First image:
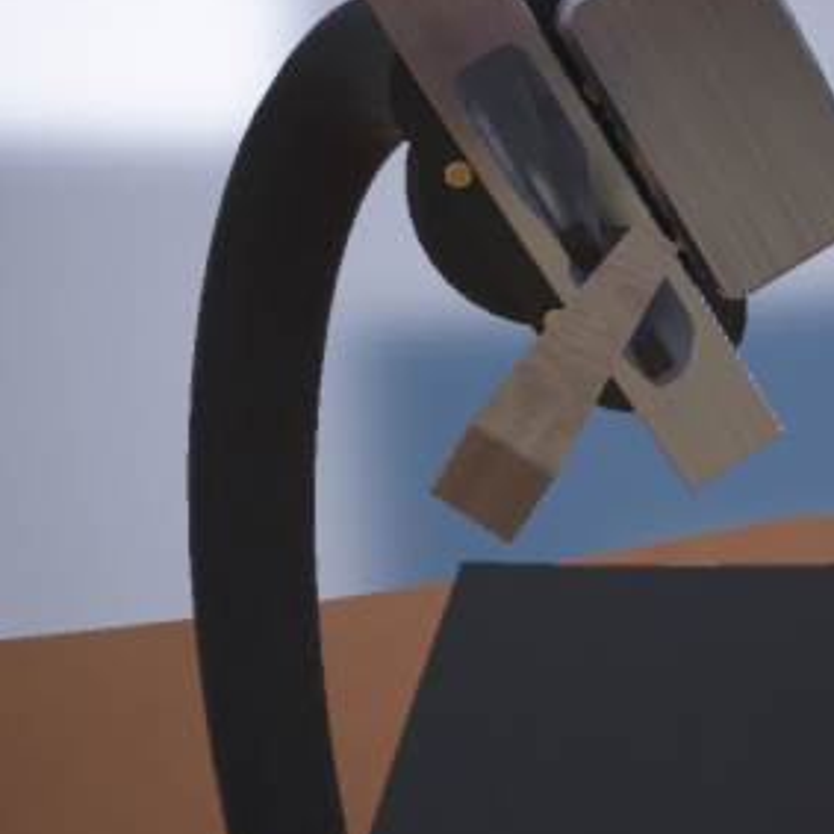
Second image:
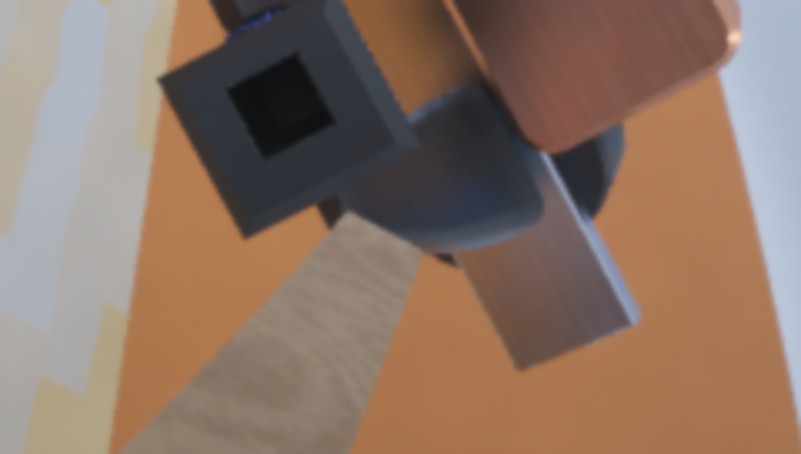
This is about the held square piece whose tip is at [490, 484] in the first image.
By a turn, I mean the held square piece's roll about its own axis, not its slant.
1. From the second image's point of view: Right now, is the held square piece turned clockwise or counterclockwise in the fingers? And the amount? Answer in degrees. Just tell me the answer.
28.1° clockwise

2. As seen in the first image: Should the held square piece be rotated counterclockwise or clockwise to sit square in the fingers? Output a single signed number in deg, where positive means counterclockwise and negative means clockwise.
-28.1

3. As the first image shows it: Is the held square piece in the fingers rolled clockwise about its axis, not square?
No

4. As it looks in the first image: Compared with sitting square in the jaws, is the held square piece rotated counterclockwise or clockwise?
Counterclockwise
